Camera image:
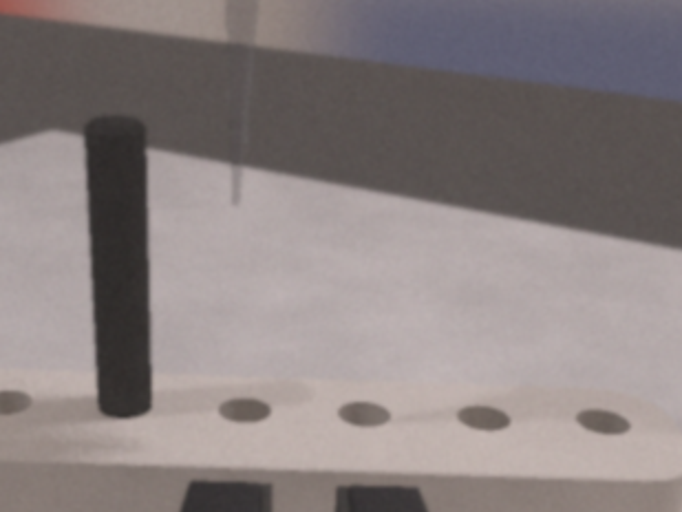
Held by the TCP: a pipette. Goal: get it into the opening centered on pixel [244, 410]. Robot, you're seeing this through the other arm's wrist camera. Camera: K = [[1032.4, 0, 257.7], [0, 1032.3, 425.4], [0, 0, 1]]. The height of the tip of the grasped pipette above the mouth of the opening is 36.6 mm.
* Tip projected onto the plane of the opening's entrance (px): (231, 435)
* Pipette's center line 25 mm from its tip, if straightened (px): (239, 12)
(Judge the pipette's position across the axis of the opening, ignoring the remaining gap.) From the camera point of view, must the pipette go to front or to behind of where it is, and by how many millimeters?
To behind, 9 mm
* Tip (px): (235, 205)
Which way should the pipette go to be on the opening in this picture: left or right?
right
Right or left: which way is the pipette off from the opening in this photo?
It's off to the left.
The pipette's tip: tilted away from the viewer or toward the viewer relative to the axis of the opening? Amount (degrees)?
Toward, 2°
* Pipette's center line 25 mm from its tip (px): (241, 11)
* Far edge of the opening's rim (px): (244, 397)
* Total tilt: 2°
